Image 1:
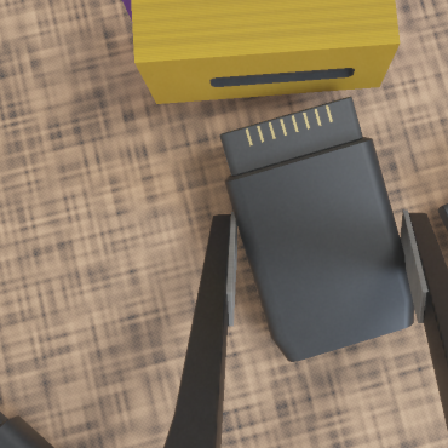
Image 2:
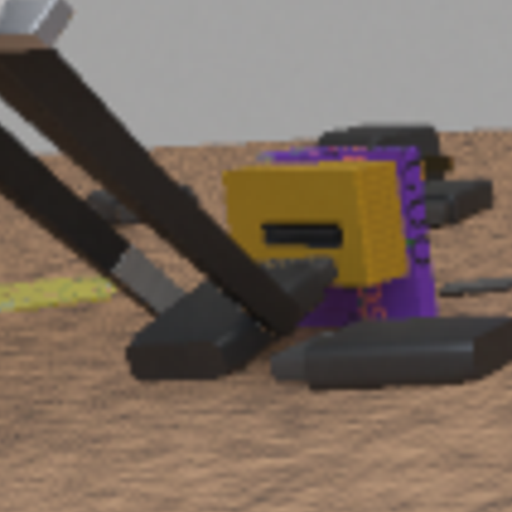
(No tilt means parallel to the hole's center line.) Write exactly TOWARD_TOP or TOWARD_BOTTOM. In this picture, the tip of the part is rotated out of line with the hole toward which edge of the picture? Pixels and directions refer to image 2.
TOWARD_TOP

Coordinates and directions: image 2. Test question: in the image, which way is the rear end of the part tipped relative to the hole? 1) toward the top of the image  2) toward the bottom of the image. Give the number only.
2

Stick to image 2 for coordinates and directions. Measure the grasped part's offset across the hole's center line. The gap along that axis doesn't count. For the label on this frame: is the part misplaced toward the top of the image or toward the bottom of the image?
Bottom

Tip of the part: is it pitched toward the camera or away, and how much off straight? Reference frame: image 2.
Away, 9°

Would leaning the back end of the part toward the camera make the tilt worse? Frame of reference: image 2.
Yes

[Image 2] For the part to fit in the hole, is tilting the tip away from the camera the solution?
No
